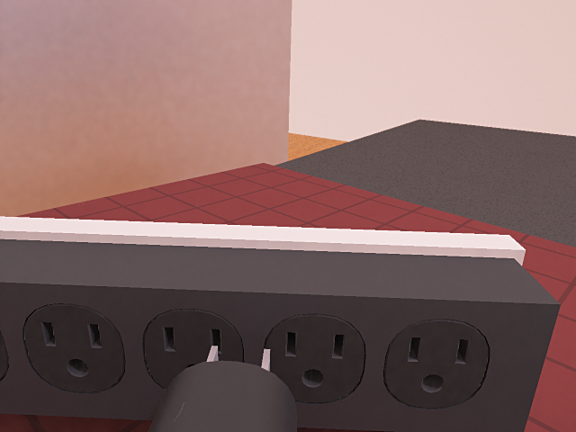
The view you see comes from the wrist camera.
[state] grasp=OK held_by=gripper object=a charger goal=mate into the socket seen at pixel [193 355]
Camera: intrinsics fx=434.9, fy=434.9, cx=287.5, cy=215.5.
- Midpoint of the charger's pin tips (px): [240, 375]
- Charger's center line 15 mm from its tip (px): [231, 420]
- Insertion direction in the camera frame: [0.03, -0.36, 0.93]
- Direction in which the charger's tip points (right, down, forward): [0.03, -0.31, 0.95]
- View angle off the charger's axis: 39°
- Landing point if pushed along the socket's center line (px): [245, 348]

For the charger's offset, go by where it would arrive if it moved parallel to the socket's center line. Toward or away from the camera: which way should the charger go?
Away from the camera

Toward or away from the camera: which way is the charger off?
Toward the camera

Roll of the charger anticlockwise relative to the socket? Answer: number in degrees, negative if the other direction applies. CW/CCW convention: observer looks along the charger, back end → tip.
-1

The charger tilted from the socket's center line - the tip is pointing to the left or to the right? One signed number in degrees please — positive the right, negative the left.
1

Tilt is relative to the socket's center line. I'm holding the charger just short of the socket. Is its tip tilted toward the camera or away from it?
Away from the camera.

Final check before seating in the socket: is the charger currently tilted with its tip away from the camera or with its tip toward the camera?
It is tilted with its tip 3° away from the camera.
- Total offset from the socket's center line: 14.7 mm
